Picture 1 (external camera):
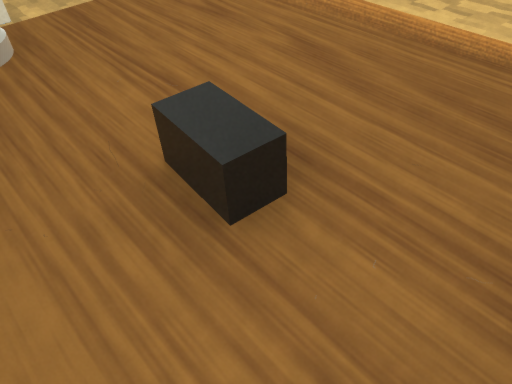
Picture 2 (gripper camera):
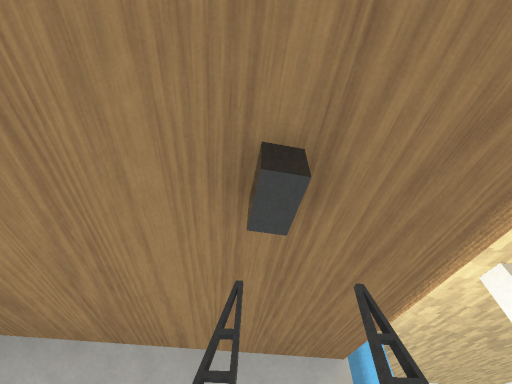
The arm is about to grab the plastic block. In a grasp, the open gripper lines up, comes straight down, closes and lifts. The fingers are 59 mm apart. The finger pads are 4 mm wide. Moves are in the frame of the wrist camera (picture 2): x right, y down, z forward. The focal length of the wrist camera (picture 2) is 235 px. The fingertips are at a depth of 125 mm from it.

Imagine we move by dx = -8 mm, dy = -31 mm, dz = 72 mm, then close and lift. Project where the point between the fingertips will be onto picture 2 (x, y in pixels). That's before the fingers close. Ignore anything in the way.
[273, 212]

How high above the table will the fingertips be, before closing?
53 mm

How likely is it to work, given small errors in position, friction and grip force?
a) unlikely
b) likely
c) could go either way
a
